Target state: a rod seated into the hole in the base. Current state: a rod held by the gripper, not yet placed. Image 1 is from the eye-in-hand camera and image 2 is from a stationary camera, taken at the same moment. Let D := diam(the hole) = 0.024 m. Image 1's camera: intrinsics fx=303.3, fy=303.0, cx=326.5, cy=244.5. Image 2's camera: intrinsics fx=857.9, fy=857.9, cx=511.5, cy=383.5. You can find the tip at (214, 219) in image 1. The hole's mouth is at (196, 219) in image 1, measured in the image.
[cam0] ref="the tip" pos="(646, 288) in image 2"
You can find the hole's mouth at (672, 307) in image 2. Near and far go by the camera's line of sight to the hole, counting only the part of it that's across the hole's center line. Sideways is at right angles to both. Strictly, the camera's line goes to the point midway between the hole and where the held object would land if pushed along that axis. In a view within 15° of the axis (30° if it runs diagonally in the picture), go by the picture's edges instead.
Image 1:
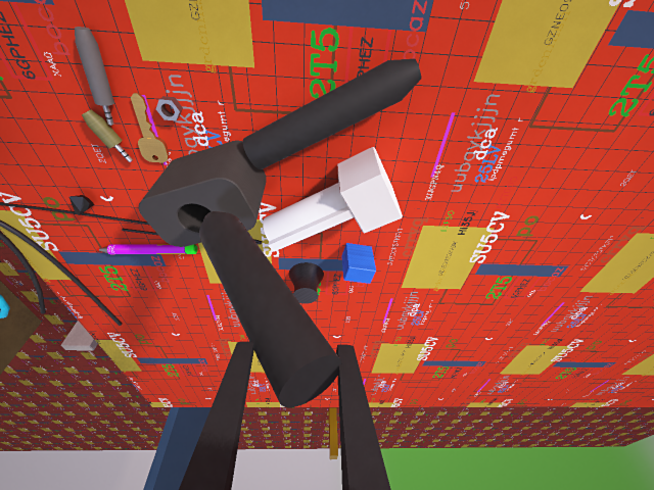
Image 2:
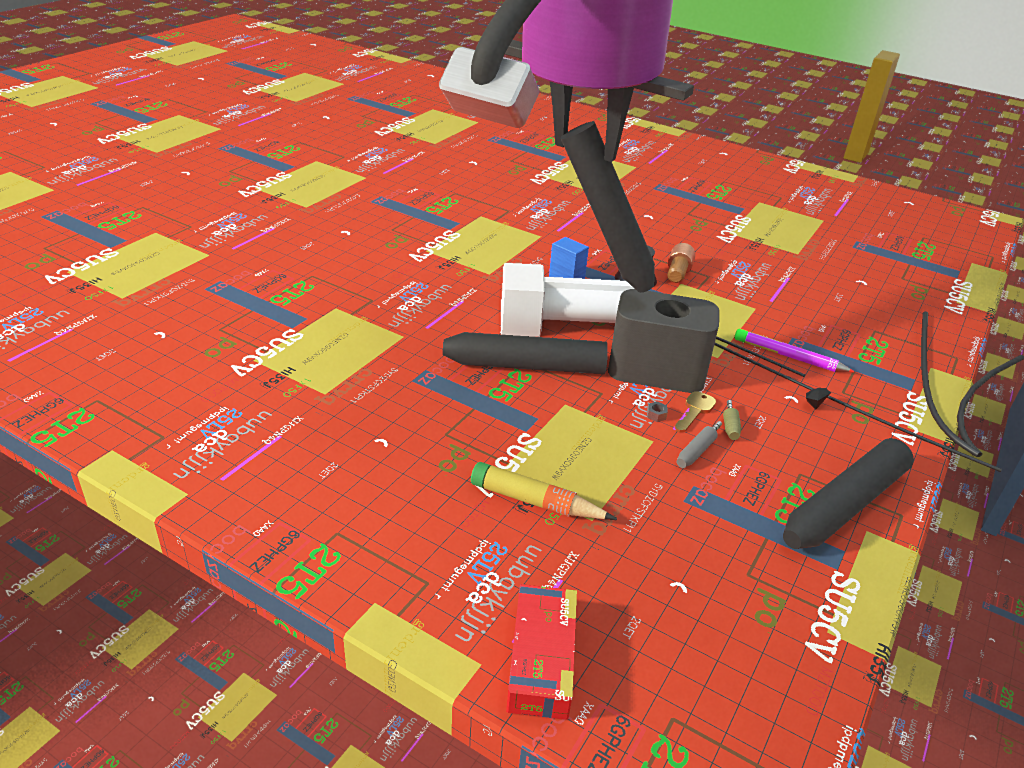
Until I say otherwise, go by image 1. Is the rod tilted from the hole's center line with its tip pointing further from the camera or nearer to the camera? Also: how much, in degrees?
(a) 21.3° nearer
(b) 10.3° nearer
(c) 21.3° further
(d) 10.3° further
c
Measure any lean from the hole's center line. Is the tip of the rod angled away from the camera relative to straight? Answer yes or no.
yes
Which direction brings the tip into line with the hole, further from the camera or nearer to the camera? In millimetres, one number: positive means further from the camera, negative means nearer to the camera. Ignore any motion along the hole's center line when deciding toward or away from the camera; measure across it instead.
19.2
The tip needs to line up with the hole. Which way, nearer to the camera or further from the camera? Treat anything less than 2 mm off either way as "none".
Further
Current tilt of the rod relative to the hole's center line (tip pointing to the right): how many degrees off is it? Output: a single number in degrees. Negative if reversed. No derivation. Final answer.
-23.0
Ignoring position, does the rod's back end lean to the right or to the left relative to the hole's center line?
Right
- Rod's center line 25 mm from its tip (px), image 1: (227, 241)
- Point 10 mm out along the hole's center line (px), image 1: (192, 229)
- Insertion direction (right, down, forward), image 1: [-0.02, -0.67, 0.74]
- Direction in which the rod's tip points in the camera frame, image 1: [-0.53, -0.52, 0.68]
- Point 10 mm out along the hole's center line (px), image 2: (675, 295)
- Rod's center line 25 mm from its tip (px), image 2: (632, 256)
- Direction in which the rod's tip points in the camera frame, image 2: [0.43, 0.81, 0.39]
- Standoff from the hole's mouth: 15.5 mm
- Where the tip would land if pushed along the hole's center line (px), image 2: (642, 307)
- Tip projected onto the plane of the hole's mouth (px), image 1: (220, 204)
